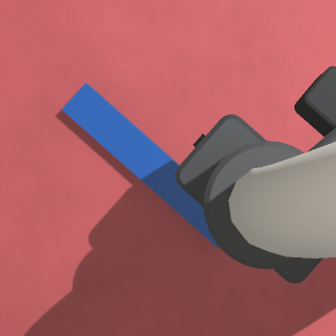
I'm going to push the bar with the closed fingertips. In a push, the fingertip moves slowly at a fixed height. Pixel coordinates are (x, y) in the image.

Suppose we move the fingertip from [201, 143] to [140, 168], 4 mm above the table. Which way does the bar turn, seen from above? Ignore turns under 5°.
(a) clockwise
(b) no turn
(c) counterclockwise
b
